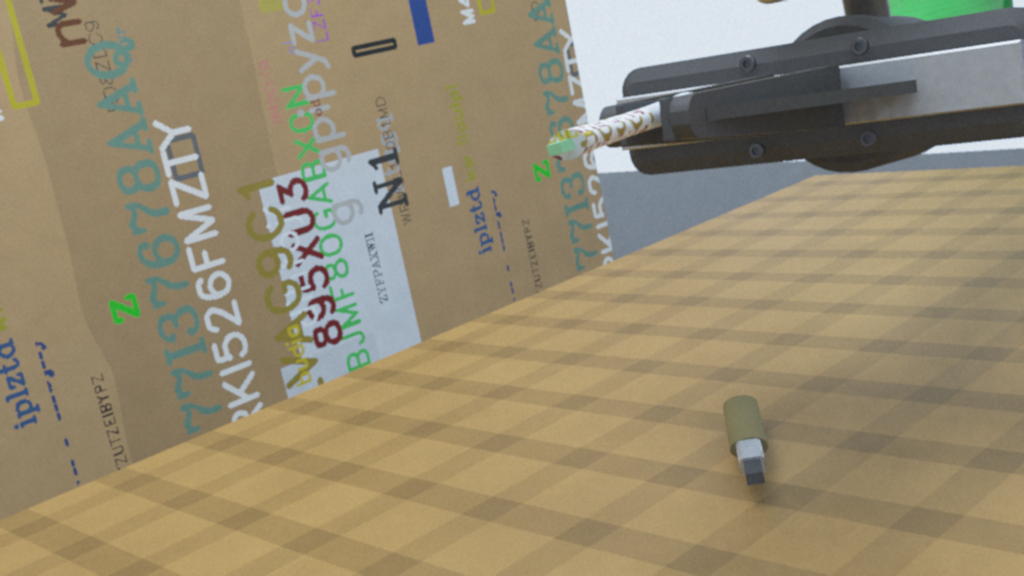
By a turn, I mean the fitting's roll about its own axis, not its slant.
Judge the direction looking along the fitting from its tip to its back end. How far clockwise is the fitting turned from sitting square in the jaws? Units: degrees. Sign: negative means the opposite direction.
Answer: -7.2
